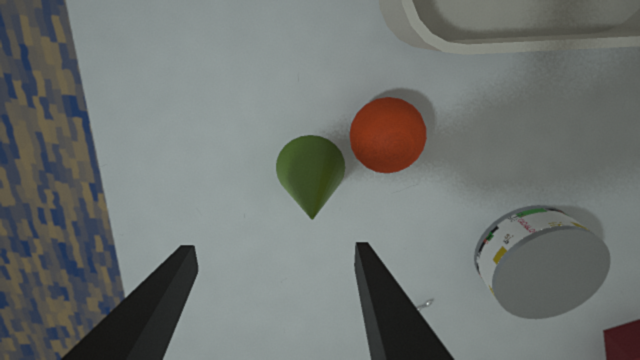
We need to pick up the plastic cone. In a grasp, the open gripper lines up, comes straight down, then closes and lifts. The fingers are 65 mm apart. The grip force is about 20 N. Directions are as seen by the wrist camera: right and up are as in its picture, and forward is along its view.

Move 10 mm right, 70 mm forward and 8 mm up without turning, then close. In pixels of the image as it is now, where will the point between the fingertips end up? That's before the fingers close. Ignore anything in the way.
[307, 216]

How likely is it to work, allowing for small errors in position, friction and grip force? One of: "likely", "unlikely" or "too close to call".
unlikely
